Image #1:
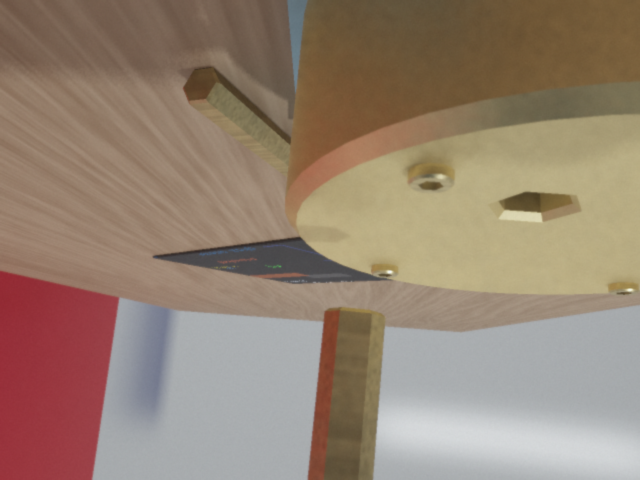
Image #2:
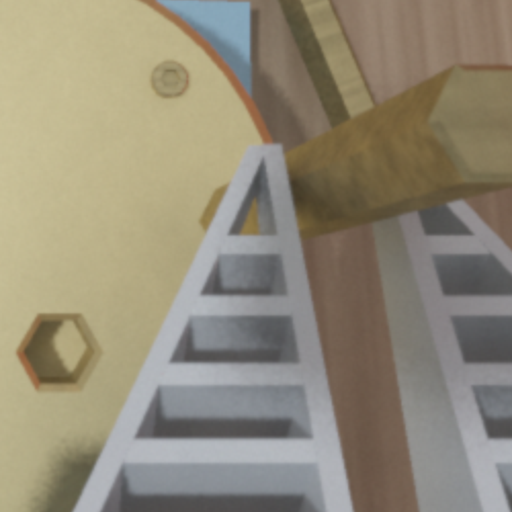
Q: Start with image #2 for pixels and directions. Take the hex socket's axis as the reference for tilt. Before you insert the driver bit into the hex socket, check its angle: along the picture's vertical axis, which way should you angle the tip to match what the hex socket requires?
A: Up
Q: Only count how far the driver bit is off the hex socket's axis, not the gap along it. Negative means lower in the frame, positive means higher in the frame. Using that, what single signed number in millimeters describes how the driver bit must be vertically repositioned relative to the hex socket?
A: -15.5 mm
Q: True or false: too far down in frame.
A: False
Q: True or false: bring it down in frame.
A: True
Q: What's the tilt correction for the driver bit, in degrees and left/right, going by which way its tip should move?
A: 2° right
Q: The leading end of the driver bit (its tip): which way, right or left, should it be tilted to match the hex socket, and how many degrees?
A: Right, 2°
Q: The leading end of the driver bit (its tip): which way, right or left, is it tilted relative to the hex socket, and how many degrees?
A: Left, 2°
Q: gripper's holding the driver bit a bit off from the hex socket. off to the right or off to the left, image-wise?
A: to the right
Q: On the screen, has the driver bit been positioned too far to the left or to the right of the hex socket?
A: It has been positioned too far to the right.
